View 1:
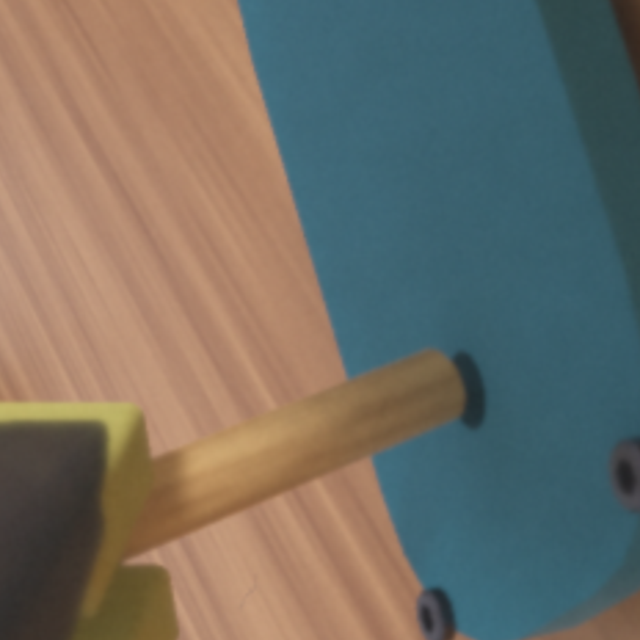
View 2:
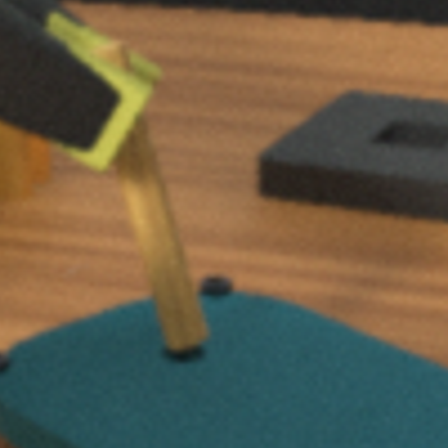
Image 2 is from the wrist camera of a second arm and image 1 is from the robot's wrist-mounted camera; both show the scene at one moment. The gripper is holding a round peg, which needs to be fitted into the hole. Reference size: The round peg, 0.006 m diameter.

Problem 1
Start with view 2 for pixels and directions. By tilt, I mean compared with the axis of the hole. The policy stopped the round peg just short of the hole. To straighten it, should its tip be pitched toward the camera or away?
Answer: Its tip should be pitched away from the camera.

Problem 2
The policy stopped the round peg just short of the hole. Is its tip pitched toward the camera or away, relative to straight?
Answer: Its tip is pitched toward the camera.

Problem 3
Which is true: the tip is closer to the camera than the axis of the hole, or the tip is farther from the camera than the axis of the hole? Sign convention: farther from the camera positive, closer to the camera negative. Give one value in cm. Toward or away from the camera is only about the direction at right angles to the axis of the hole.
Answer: -0.1

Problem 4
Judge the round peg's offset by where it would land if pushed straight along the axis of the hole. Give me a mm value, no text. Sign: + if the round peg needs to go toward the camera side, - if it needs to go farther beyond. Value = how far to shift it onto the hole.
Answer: -1

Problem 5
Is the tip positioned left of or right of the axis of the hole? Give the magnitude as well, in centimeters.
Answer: 0.1 cm right

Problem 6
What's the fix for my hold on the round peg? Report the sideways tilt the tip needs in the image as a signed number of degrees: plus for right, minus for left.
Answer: -13°
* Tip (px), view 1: (439, 384)
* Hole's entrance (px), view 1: (467, 390)
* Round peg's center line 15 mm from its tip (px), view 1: (285, 448)
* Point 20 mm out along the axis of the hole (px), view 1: (227, 431)
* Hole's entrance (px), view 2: (184, 352)
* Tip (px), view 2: (187, 340)
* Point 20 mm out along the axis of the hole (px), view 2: (179, 218)
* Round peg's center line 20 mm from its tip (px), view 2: (148, 205)
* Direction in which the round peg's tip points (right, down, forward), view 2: [0.26, 0.92, 0.29]
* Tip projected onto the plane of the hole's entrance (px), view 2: (188, 354)
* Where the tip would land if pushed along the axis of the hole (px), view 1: (463, 380)
